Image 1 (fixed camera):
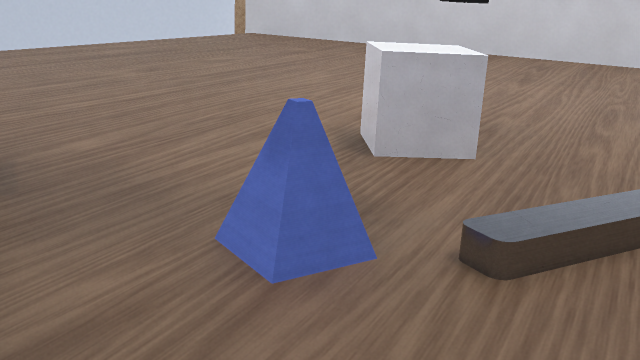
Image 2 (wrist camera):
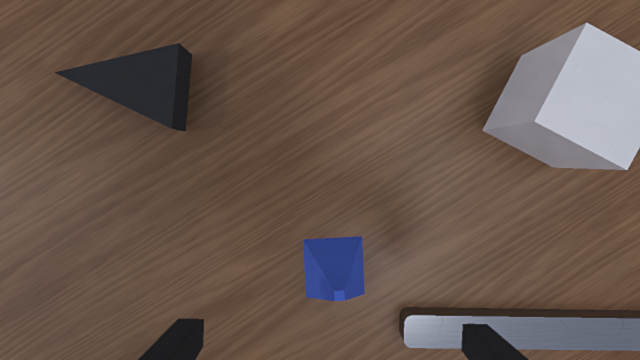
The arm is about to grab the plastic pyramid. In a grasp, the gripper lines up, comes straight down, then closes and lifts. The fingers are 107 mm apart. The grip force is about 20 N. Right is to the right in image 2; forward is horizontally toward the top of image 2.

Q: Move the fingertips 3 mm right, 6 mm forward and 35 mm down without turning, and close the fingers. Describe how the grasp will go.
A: It's held firmly, and lifts cleanly.
